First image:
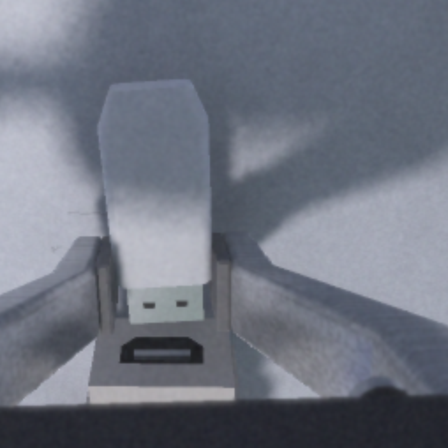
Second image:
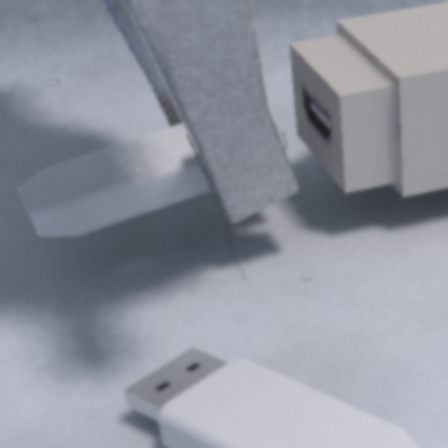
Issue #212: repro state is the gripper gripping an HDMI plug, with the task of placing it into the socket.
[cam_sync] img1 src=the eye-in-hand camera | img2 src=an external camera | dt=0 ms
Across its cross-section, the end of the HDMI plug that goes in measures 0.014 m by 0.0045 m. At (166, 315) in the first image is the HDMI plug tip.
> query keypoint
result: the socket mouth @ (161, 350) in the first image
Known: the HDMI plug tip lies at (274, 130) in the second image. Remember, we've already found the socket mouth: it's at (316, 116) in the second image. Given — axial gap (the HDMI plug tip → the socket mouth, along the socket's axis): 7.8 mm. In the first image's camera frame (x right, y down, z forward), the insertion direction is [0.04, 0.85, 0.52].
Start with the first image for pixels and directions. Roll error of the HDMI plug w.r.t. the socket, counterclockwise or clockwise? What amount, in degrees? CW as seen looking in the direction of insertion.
3° counterclockwise

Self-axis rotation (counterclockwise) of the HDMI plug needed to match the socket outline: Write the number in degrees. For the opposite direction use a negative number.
-3

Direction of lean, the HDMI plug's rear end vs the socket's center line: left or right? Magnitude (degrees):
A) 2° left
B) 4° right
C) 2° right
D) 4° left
A

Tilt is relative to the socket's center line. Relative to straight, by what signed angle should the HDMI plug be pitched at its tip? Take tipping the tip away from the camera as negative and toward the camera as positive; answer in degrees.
-7°

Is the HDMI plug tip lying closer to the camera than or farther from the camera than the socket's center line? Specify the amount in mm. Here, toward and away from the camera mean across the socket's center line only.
1.6 mm farther

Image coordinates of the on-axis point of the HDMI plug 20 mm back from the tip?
(160, 224)

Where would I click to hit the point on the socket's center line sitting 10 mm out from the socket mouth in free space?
(160, 313)

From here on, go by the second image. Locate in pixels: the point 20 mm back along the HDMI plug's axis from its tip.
(168, 165)

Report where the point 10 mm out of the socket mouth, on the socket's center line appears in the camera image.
(263, 126)

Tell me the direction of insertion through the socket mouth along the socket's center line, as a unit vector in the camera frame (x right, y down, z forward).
[0.93, -0.25, 0.28]

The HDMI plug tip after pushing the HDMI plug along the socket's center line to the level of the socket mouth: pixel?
(315, 122)

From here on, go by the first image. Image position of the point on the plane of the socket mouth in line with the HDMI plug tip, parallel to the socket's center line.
(167, 343)

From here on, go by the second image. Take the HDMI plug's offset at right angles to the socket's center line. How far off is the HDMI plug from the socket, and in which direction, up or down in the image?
1.0 mm down

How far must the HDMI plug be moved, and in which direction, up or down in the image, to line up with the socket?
1.0 mm up
